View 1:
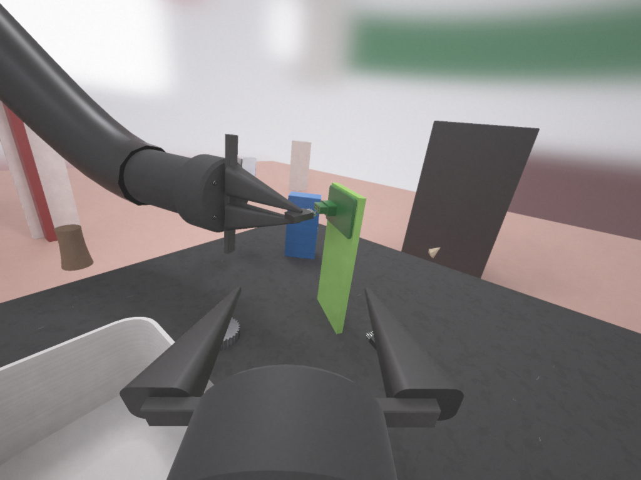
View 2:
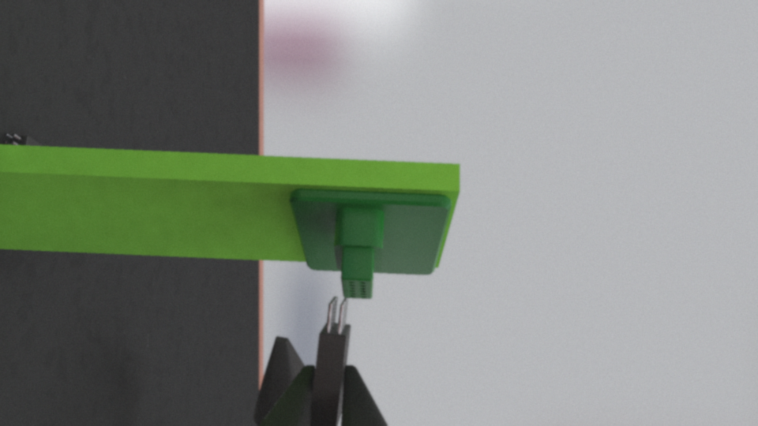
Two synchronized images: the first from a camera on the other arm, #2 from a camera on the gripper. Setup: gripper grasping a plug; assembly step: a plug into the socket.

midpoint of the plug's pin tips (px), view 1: (313,211)
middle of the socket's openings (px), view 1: (316,207)
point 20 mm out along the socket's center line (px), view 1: (296,207)
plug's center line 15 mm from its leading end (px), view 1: (301,214)
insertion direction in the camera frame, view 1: [0.94, -0.03, 0.35]
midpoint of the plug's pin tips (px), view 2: (339,300)
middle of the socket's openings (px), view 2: (357,290)
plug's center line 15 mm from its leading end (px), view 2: (331,364)
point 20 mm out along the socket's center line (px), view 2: (352,376)
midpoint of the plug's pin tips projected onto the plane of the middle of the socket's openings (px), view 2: (339,289)
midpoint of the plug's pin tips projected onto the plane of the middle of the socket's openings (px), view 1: (316,211)

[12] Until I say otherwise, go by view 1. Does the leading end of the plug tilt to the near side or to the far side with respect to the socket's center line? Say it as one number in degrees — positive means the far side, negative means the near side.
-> 19

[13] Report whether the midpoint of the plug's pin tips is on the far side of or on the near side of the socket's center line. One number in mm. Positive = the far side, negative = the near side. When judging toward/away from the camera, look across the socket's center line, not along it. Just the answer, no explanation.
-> 1.3

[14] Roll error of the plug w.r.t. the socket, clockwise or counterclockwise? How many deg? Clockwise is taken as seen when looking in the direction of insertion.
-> 1° counterclockwise

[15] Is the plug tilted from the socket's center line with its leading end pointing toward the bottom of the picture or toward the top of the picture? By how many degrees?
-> 10° up

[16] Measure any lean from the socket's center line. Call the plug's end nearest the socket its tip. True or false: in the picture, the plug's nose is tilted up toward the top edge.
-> True

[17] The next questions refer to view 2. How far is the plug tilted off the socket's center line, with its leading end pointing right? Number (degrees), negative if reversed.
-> 3
